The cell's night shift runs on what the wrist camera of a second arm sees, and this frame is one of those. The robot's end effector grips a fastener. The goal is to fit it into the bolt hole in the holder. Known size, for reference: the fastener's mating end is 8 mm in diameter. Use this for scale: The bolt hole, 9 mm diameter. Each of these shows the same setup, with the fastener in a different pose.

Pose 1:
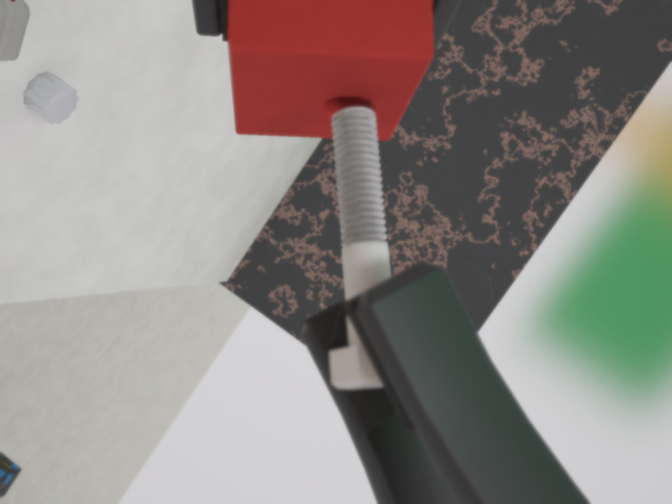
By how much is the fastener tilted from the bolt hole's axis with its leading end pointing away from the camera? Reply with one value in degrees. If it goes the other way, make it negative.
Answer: 3

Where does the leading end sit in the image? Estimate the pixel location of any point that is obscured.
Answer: (353, 116)

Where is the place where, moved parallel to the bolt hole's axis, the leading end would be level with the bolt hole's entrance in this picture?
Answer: (353, 97)

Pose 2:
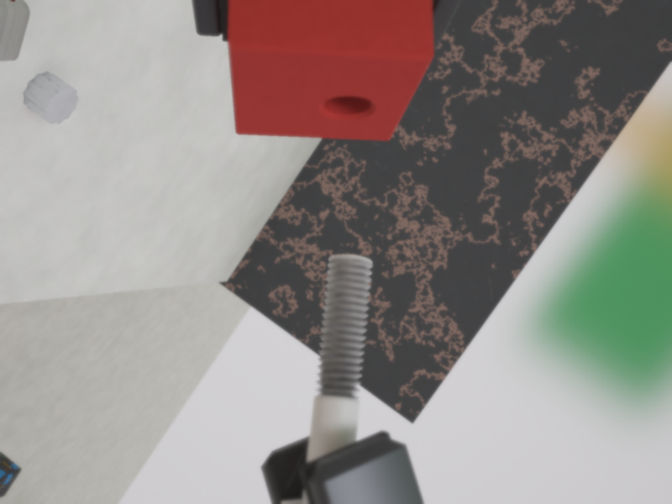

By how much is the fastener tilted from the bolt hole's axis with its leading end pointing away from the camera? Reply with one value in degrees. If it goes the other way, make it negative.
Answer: 3

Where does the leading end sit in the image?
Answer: (350, 259)

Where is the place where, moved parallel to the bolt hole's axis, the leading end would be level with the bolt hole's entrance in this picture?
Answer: (349, 108)

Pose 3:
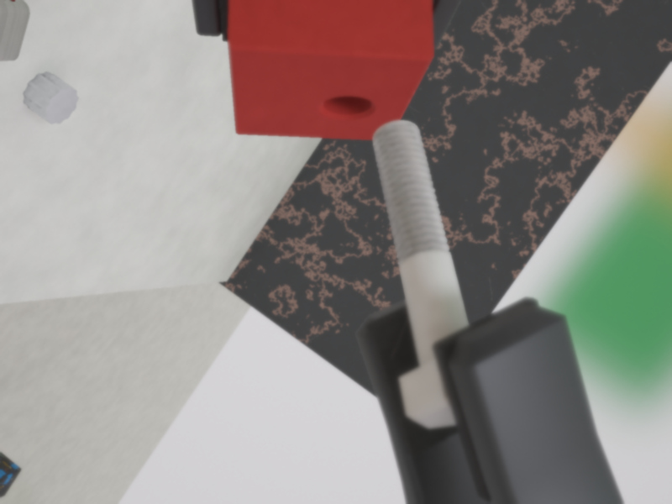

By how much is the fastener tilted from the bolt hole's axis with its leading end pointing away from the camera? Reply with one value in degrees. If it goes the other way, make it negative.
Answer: 16

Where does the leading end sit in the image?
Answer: (395, 134)

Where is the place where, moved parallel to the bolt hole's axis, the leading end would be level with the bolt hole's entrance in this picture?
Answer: (394, 80)

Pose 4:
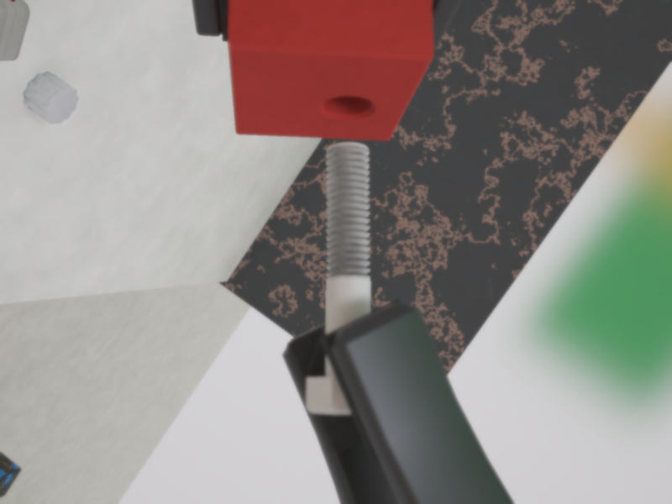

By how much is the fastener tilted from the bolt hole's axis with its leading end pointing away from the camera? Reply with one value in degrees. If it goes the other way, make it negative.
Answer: 0

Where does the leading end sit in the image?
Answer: (347, 149)

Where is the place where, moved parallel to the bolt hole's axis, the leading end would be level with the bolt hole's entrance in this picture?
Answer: (347, 108)

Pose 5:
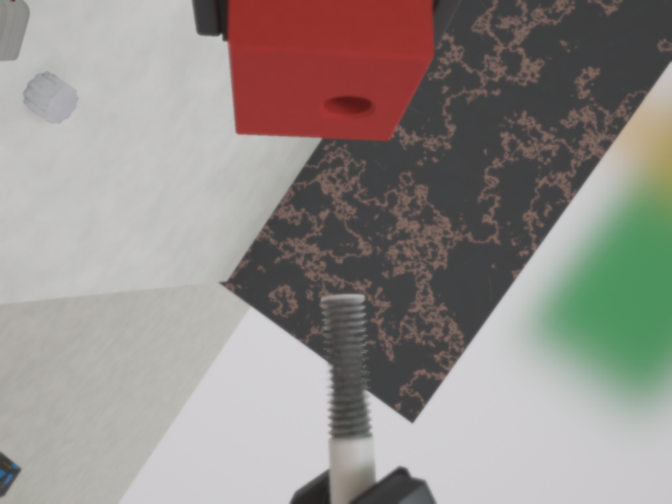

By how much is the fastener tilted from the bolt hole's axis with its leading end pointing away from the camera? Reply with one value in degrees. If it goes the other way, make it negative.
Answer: -2

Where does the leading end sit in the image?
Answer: (342, 296)

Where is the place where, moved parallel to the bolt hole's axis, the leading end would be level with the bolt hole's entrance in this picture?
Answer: (341, 110)

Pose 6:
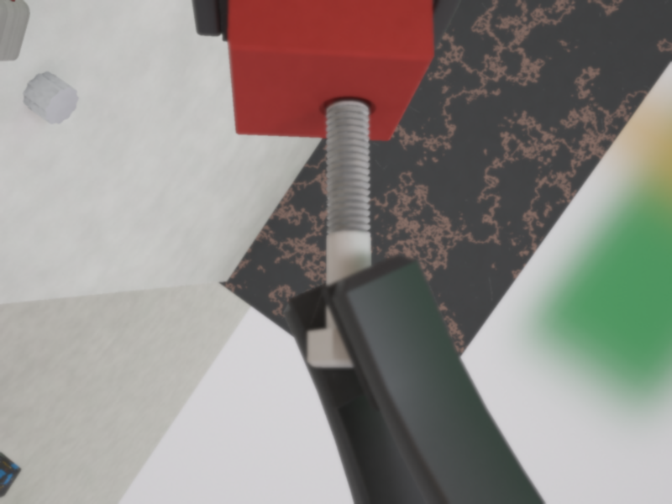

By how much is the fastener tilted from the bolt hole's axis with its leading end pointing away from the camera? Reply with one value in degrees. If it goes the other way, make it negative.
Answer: 0

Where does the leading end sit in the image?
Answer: (347, 109)

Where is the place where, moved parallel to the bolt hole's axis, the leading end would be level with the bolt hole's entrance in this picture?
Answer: (347, 108)

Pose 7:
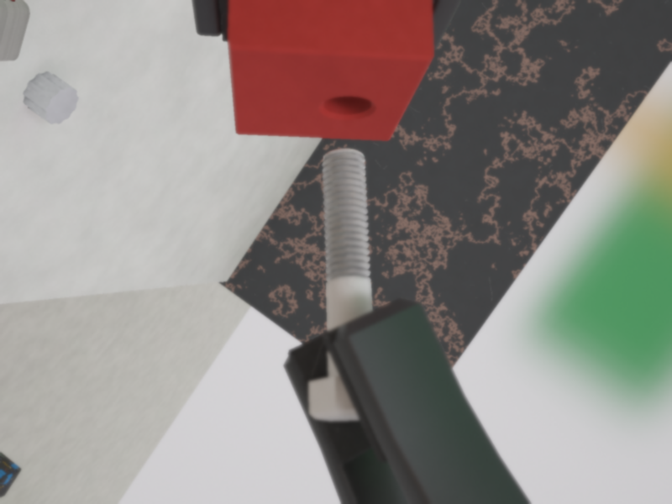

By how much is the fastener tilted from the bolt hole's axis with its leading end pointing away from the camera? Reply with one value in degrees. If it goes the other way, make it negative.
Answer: 7

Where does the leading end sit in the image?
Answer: (343, 157)

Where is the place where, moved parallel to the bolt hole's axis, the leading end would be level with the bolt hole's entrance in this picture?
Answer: (343, 112)

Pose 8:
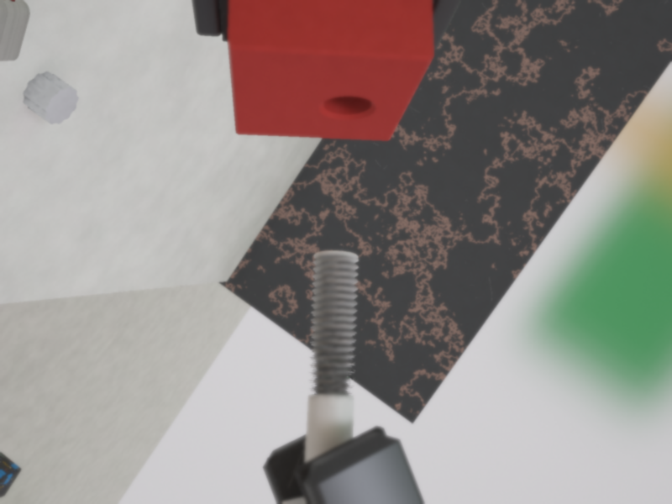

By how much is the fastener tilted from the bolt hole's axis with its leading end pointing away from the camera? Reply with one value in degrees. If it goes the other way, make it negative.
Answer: 1

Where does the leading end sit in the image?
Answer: (336, 255)

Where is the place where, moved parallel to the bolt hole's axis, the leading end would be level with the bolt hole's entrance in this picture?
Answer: (335, 106)
